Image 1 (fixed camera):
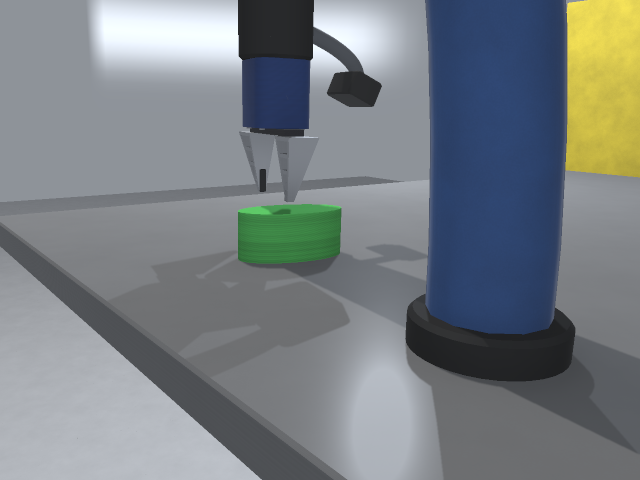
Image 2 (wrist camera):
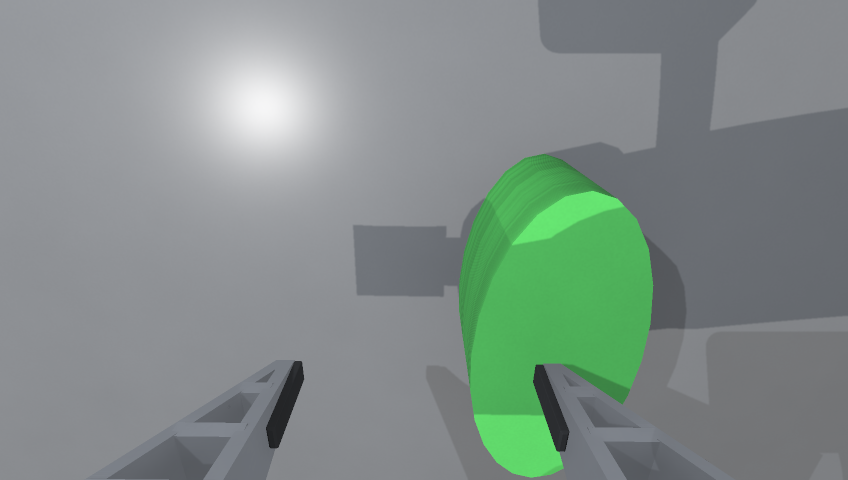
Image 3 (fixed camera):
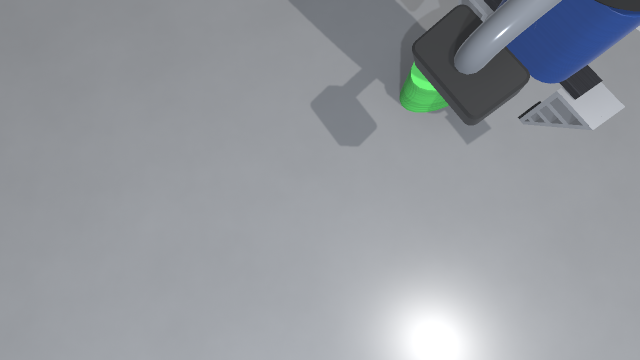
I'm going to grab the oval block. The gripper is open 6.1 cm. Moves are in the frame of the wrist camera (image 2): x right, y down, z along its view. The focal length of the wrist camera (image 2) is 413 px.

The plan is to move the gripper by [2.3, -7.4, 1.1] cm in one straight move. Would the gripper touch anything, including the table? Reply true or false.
true

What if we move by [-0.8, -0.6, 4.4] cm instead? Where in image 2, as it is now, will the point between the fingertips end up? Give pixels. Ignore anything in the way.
[398, 316]
